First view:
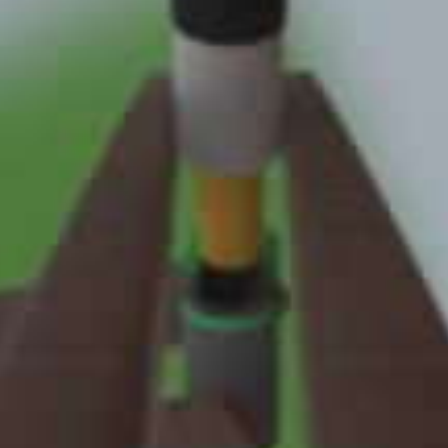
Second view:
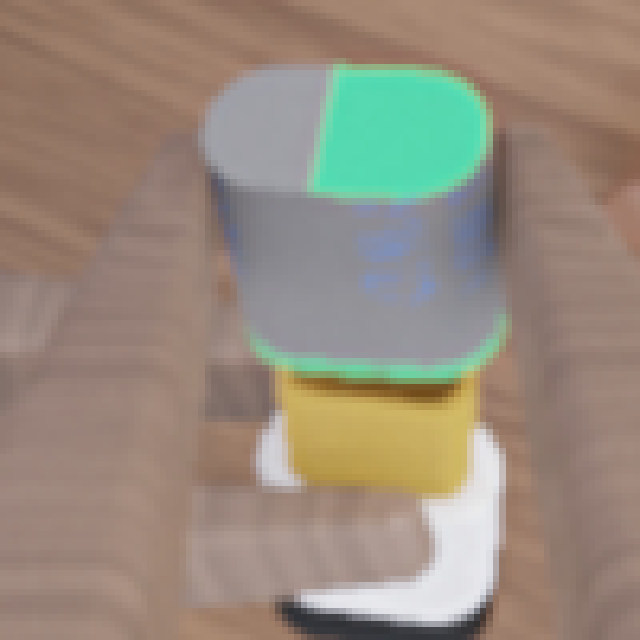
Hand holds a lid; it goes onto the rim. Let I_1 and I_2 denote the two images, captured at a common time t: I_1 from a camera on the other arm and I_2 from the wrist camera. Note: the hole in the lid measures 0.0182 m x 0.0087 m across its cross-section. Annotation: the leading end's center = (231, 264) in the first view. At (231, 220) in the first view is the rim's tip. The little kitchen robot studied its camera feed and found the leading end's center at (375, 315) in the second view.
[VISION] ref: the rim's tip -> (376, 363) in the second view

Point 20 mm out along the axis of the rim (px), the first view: (232, 334)
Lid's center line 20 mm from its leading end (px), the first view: (233, 382)
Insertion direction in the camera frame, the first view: [-0.01, -0.84, -0.55]
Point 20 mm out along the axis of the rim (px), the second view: (374, 226)
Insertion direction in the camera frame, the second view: [0.04, 0.64, 0.77]
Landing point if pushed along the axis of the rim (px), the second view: (376, 363)
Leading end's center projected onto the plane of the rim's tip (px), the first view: (231, 221)
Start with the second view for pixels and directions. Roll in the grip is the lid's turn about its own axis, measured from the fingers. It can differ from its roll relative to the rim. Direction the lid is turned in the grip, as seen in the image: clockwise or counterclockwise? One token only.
clockwise
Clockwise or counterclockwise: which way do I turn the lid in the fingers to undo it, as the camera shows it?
counterclockwise
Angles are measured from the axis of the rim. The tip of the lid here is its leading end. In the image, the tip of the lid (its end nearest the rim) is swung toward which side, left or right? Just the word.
right
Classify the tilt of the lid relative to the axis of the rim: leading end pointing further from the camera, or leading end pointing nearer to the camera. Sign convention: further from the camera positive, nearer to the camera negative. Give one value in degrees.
-1
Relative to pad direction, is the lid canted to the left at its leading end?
No
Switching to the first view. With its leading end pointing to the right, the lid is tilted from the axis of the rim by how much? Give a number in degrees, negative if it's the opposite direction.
0
